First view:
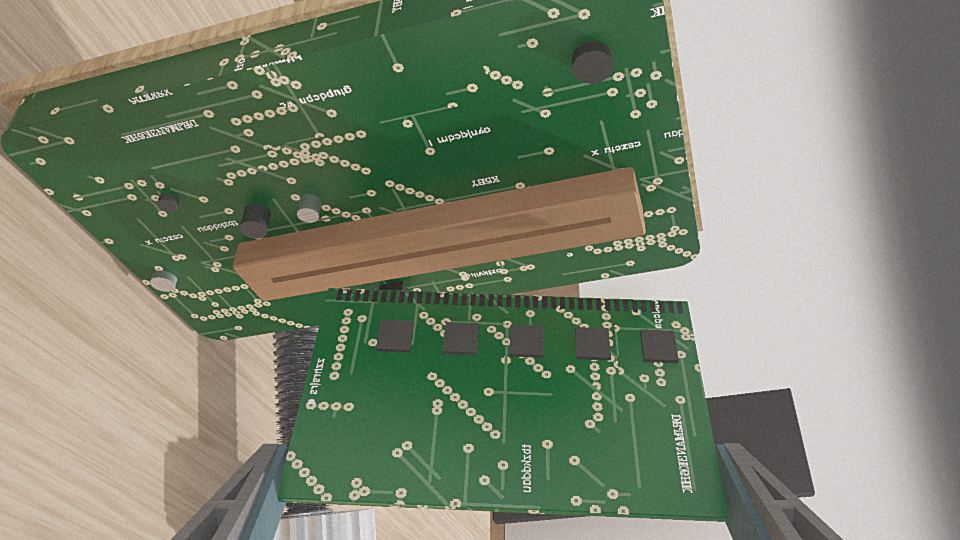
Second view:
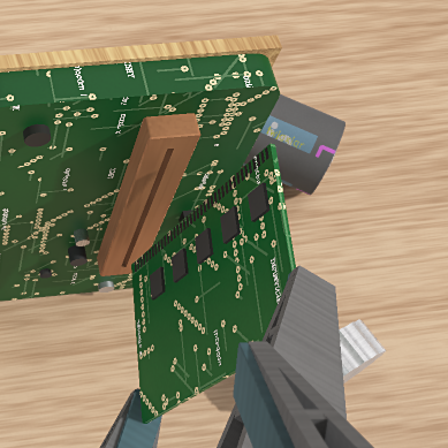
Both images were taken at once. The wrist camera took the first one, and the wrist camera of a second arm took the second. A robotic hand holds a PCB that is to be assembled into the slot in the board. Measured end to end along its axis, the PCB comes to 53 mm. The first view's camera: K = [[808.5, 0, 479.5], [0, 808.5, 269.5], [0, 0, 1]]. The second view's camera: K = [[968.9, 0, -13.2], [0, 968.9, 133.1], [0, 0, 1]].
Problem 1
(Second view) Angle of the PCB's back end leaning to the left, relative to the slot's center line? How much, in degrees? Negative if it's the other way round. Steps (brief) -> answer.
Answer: Leading end at (195, 210)
50 mm back along its center line: (213, 373)
If it were straight, that would be at (238, 373)
The difference has a component of 24.0 px to the left
At about 3.74 px/mm, that's 24.0 / 3.74 = 6.4 mm
Its back end leans asin(6.4 / 50) = 7° that way, so its leading end points to the right
Answer: 7
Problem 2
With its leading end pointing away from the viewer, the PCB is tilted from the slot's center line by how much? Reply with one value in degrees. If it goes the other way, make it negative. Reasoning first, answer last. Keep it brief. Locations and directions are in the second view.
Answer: Leading end at (195, 210)
50 mm back along its center line: (213, 373)
If it were straight, that would be at (238, 373)
The difference has a component of 3.0 px toward the viewer
At about 1.01 px/mm, that's 3.0 / 1.01 = 3.0 mm
Its back end leans asin(3.0 / 50) = 3° that way, so its leading end points away from the viewer
Answer: 3
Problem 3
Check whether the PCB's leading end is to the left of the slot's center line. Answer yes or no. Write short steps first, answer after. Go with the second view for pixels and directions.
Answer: Leading end at (195, 210), slot at (144, 214)
Gap along the axis ≈ 7.1 mm
Pushed straight in, it lands at (189, 189)
Its miss has a component of 50.1 px to the right
Scale that way ≈ 3.28 px/mm
Offset = 50.1 / 3.28 = 15.3 mm
Answer: No
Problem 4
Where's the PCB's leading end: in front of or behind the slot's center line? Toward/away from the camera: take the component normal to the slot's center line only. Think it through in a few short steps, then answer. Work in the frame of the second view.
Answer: The second view: leading end at (195, 210), slot at (144, 214)
The first view: leading end at (506, 296), slot at (431, 252)
Let g be the gap along the axis, d the offset away from the second view's camera, and s the offset to the right in the second view
s ≈ 15.3 mm
In the second view it looks 2.0 mm out along the axis: 0.91 g + 0.42 d - 0.01 s = 2.0
In the first view it looks 17.7 mm across the axis (right is positive): -0.76 d + 0.65 s = 17.7
Solving: g = 7.1 mm, d = -10.2 mm
Answer: In front
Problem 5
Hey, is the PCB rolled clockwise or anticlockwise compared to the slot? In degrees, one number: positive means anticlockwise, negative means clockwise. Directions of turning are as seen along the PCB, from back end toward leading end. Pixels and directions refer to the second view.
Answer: -17
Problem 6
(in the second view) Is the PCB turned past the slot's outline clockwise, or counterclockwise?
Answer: clockwise
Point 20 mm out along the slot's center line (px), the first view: (425, 326)
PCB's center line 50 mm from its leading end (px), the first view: (500, 495)
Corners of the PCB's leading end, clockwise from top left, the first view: (336, 287), (679, 300), (678, 305), (337, 292)
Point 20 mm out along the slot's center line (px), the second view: (157, 273)
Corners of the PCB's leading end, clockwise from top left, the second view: (133, 261), (266, 146), (271, 147), (138, 262)
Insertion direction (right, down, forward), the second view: [-0.12, -0.85, 0.52]
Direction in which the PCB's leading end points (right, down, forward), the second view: [0.02, -0.84, 0.54]
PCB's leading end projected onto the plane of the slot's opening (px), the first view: (507, 271)
